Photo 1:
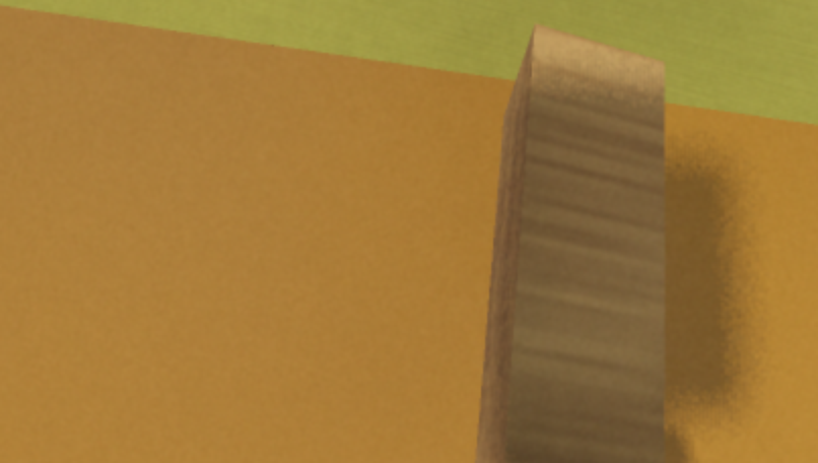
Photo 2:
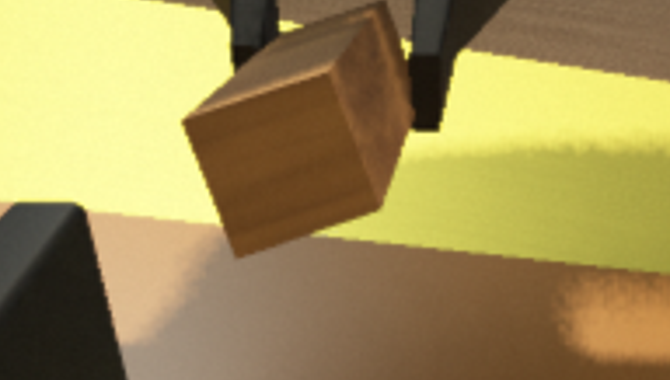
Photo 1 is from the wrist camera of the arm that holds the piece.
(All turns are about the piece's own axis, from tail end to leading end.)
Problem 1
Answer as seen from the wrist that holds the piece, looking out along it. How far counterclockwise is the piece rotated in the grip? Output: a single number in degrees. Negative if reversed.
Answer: -21
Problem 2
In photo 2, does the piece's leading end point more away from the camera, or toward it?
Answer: toward
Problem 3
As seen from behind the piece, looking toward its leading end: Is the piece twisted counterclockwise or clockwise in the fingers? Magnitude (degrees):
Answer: clockwise, 21°
